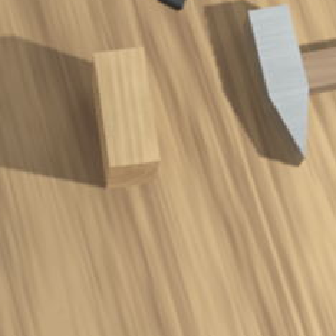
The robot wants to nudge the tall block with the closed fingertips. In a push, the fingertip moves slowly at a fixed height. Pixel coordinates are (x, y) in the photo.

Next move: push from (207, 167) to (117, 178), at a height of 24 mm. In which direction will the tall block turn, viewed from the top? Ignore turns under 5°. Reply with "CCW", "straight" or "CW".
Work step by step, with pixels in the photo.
In the photo, it goes mostly left.
The center of mass is at (124, 120).
The push's line passes below the center of mass.
Pushing left, below the center of mass, turns it clockwise.
Answer: CW
